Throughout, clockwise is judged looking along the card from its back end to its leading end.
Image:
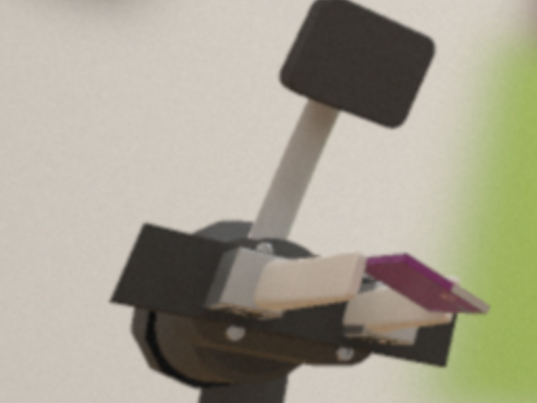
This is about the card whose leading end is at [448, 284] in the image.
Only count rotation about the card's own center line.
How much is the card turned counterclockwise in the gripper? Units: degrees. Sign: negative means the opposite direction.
15.7
